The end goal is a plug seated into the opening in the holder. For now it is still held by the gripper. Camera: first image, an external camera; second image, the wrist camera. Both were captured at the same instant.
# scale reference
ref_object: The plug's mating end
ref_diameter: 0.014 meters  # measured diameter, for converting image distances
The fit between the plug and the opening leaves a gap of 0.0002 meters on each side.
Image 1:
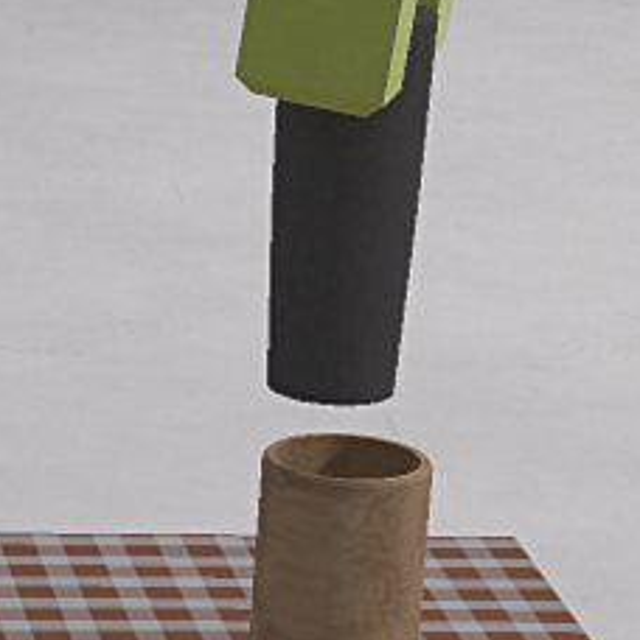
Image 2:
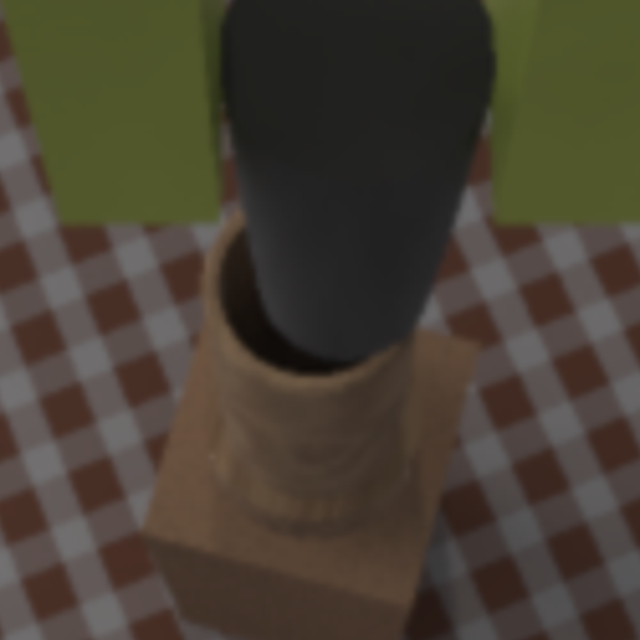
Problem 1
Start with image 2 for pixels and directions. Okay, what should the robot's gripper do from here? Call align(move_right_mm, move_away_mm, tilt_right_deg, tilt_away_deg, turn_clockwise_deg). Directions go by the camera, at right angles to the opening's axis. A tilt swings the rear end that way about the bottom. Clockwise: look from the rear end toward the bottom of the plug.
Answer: align(-2.4, 1.8, 0, 0, 0)
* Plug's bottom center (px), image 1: (330, 387)
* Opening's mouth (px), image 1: (347, 456)
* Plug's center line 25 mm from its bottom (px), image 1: (350, 135)
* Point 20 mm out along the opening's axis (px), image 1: (363, 259)
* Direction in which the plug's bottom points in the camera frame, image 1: [-0.05, 0.95, 0.32]
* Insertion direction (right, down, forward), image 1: [-0.05, 0.95, 0.32]
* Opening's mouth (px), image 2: (312, 285)
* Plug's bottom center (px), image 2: (345, 276)
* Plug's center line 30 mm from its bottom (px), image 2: (354, 105)
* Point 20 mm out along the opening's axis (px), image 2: (313, 188)
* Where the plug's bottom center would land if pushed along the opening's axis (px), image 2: (344, 308)
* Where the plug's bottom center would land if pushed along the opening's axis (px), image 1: (324, 461)
